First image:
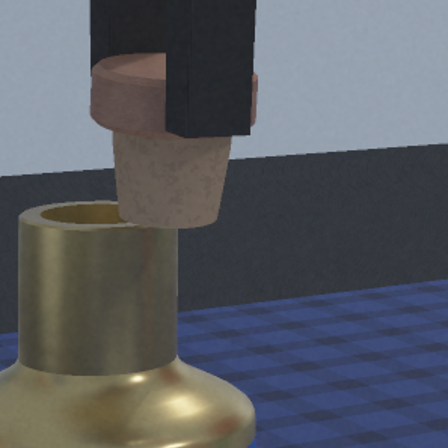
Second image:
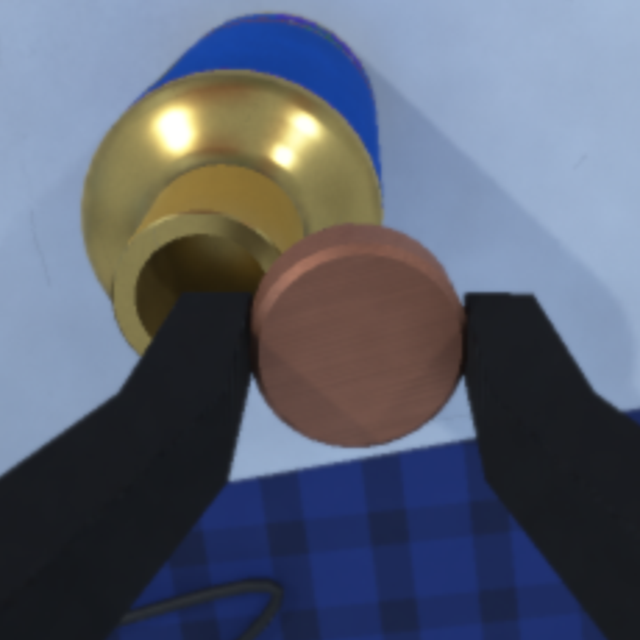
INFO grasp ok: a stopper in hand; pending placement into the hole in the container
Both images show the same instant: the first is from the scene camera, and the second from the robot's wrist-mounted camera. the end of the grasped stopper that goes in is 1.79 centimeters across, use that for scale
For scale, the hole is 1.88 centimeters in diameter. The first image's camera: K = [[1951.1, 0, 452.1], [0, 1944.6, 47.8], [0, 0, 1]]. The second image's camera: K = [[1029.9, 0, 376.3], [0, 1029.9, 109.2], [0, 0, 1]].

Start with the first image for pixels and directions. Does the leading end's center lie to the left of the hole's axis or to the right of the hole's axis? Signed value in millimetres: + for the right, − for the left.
11
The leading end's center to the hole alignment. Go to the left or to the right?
Left
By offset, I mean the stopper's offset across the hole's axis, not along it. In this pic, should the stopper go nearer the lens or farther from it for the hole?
Farther
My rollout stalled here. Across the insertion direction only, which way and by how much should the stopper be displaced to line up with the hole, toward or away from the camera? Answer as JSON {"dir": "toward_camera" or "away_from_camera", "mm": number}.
{"dir": "away_from_camera", "mm": 17}
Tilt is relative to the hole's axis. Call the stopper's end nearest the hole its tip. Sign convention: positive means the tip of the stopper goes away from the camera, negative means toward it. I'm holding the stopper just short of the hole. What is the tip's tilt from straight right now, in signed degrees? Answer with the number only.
4
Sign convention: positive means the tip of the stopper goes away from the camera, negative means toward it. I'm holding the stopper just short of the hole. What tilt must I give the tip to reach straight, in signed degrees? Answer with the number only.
-4
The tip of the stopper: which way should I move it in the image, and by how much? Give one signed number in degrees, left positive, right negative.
-2°
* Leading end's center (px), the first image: (168, 216)
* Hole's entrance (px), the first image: (99, 213)
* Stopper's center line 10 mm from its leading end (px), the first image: (171, 152)
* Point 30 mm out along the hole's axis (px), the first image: (100, 29)
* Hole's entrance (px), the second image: (203, 298)
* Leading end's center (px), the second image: (346, 276)
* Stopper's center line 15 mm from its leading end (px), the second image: (355, 321)
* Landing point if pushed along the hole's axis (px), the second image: (346, 268)
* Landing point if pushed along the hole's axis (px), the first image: (168, 233)
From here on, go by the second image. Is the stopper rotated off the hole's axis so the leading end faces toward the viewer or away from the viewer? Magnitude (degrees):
Away, 2°
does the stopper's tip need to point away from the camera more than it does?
no
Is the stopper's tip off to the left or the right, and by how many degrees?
The left, 5°
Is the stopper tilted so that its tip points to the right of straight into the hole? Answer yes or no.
no
